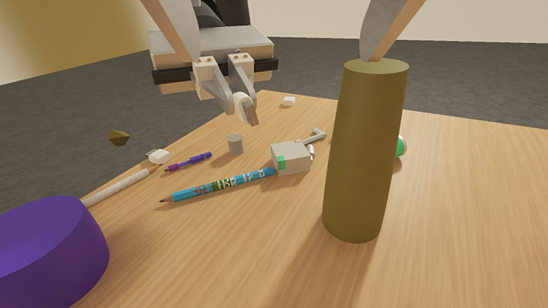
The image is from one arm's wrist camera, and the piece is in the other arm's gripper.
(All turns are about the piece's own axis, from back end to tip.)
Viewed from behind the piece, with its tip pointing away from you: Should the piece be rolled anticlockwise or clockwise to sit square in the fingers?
anticlockwise
